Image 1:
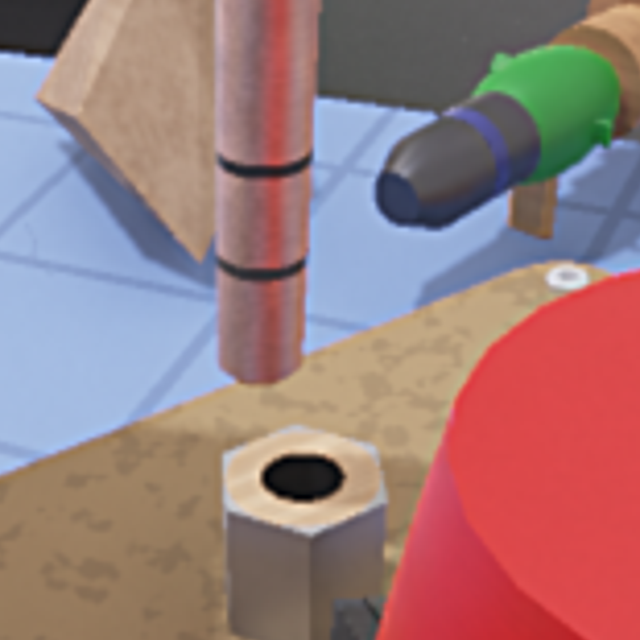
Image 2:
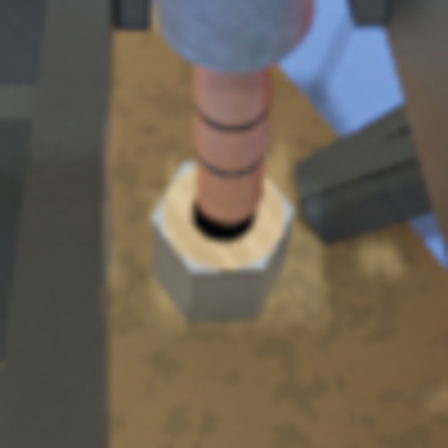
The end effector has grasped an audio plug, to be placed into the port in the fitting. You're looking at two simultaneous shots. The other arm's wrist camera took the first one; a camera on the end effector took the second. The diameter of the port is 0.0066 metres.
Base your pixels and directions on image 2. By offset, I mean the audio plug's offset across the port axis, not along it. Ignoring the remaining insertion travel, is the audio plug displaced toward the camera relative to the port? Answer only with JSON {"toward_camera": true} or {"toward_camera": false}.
{"toward_camera": true}
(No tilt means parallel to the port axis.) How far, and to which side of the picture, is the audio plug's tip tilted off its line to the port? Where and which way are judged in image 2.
2° to the right
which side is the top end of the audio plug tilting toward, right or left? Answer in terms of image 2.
left
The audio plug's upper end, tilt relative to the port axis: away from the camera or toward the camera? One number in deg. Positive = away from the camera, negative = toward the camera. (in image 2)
1
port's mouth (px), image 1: (302, 477)
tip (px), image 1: (259, 370)
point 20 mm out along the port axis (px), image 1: (305, 247)
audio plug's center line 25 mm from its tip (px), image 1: (267, 33)
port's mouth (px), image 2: (223, 214)
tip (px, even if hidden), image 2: (229, 196)
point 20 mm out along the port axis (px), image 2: (233, 110)
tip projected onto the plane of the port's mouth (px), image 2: (224, 243)
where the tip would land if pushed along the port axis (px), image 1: (260, 478)
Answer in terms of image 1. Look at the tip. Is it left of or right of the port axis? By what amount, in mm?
left, 3 mm
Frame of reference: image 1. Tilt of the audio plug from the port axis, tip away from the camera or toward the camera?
toward
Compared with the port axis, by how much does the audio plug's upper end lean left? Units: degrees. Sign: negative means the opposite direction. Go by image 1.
-1
